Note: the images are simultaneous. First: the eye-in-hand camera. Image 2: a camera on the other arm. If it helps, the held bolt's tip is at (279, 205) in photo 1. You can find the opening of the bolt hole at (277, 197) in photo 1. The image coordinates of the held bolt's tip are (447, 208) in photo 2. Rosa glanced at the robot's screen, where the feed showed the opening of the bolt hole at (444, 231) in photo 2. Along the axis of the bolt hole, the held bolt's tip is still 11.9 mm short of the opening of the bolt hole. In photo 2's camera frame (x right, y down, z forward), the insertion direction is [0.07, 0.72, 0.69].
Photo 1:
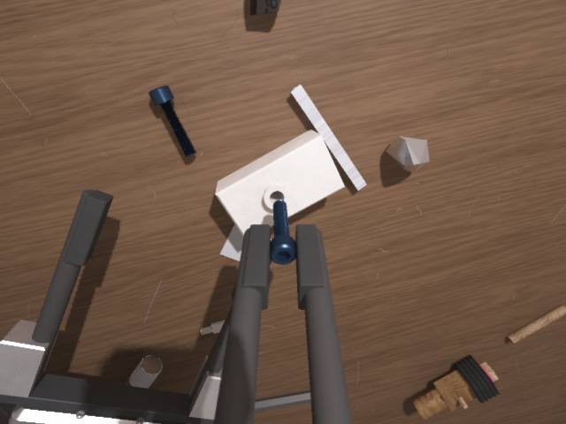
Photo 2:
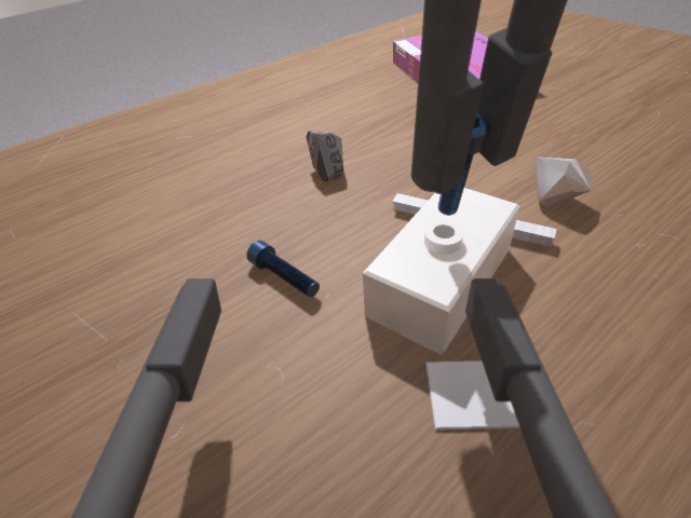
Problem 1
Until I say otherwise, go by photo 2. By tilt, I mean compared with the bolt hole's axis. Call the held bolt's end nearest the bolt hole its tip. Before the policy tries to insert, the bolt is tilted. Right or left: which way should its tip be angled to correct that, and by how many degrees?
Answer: Right, 5 degrees
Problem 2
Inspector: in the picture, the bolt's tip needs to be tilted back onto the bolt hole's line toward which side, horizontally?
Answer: Right
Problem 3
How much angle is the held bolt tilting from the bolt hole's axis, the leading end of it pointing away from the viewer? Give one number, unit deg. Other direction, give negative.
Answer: 13
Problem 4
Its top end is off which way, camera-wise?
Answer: Toward the camera.
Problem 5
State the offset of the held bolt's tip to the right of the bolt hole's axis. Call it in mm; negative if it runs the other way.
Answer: 0.3
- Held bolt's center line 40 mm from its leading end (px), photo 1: (283, 254)
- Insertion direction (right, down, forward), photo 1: [-0.13, -0.38, 0.92]
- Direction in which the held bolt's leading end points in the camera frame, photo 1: [-0.05, -0.58, 0.82]
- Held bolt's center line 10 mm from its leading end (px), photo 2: (452, 190)
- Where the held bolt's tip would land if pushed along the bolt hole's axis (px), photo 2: (444, 231)
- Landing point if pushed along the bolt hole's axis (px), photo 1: (277, 198)
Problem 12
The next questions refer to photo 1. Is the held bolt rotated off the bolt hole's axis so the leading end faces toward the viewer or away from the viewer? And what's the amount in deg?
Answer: Toward, 11°
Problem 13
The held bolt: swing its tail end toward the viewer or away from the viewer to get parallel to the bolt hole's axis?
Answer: Toward
